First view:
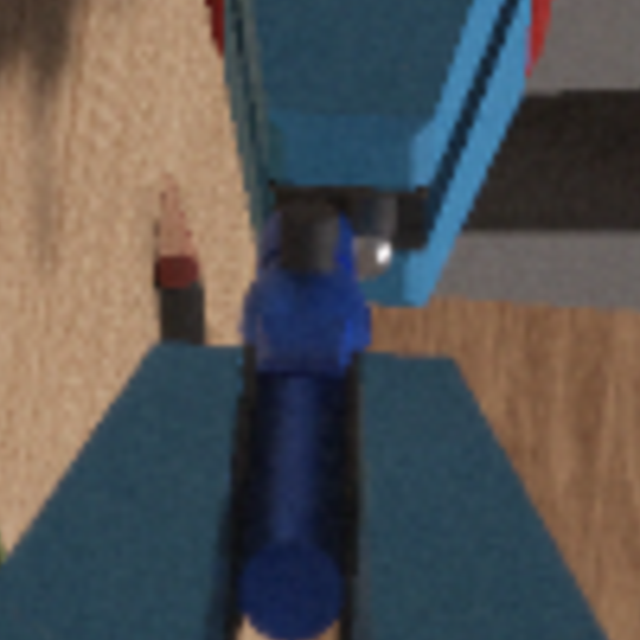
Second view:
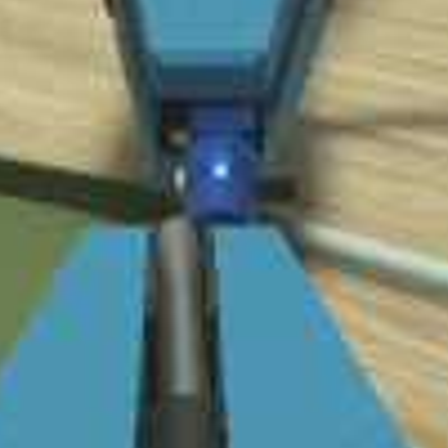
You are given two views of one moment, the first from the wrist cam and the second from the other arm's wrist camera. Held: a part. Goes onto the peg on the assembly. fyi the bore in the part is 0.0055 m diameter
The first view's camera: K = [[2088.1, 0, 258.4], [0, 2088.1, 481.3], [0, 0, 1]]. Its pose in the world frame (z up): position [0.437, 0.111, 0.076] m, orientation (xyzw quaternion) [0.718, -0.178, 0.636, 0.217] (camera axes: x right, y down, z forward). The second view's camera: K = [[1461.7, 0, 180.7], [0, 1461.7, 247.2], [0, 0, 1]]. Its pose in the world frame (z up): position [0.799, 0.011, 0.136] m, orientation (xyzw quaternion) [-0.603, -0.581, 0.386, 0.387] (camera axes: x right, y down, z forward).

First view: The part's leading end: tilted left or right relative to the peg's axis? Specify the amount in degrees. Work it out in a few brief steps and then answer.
Leading end at (307, 246)
50 mm back along its center line: (295, 495)
If it were straight, that would be at (267, 527)
The difference has a component of 24.5 px right
At about 12.81 px/mm, that's 24.5 / 12.81 = 1.9 mm
Its tail end leans asin(1.9 / 50) = 2° that way, so its leading end points left
So: 2° left

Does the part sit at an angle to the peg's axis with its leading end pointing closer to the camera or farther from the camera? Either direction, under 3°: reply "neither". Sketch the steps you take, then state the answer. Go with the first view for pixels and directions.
Leading end at (307, 246)
50 mm back along its center line: (295, 495)
If it were straight, that would be at (267, 527)
The difference has a component of 34.1 px closer to the camera
At about 10.68 px/mm, that's 34.1 / 10.68 = 3.2 mm
Its tail end leans asin(3.2 / 50) = 4° that way, so its leading end points farther from the camera
So: Farther

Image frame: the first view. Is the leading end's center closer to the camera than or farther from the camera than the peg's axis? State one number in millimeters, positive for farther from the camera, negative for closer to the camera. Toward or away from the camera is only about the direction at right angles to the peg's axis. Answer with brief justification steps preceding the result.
The first view: leading end at (307, 246), peg at (365, 261)
The second view: leading end at (218, 241), peg at (176, 232)
Let g be the gap along the axis, d the offset away from the first view's camera, and s the offset to the right in the first view
s ≈ -6.0 mm
In the first view it looks -1.0 mm out along the axis: 0.45 g + 0.89 d + 0.03 s = -1.0
In the second view it looks 5.5 mm across the axis (right is positive): -1.0 d - 0.03 s = 5.5
Solving: g = 8.7 mm, d = -5.3 mm
So: -5.3
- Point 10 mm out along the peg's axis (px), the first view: (361, 306)
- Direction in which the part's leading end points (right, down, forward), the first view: [0.04, -0.49, 0.87]
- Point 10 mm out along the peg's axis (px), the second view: (174, 199)
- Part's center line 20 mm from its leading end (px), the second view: (220, 175)
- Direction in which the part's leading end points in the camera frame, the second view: [-0.03, 0.48, -0.88]
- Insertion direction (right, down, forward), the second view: [0.03, 0.44, -0.90]
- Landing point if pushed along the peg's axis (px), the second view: (222, 272)
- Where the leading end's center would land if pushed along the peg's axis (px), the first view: (312, 208)

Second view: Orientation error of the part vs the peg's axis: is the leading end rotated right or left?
Left

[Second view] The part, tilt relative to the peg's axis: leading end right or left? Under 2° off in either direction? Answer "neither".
Left
